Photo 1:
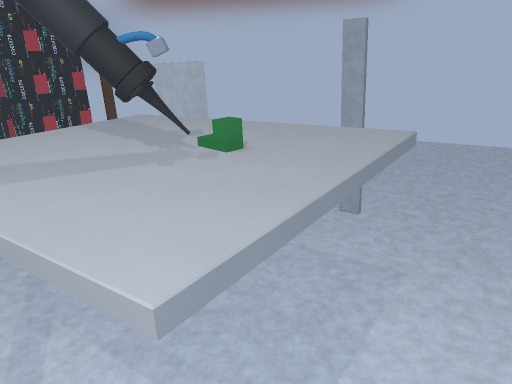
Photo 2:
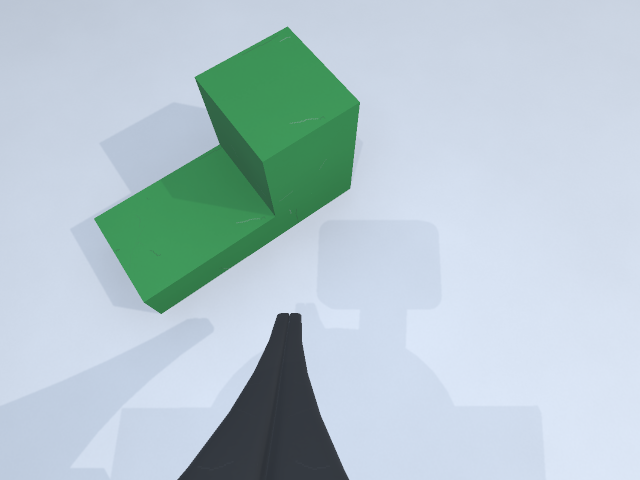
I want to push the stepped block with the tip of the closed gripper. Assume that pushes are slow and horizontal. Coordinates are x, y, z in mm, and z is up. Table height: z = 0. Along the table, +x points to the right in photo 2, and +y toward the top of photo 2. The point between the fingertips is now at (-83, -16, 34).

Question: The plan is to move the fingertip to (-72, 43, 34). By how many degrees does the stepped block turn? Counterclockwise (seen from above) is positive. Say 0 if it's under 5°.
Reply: 9

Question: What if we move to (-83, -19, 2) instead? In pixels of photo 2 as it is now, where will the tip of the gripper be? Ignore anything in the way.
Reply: (295, 345)

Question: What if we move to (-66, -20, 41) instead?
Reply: (348, 327)

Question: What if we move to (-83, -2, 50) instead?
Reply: (287, 256)

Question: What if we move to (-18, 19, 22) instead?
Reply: (478, 225)

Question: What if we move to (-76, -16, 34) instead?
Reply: (311, 319)
